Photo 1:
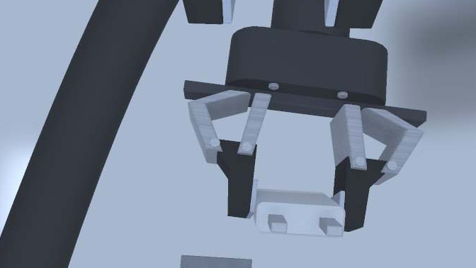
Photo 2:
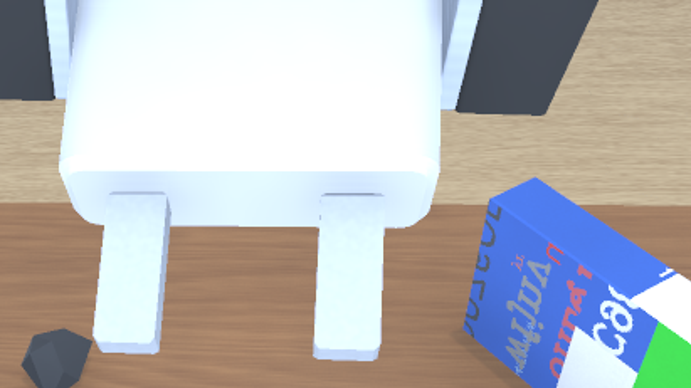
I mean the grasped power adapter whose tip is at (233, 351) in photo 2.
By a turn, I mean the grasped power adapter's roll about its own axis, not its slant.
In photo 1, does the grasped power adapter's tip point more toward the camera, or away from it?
toward
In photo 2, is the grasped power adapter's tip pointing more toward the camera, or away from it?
toward
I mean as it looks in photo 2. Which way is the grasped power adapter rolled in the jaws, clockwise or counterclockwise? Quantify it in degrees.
counterclockwise, 4°
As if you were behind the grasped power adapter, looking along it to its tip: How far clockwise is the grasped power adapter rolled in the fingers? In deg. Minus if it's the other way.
4
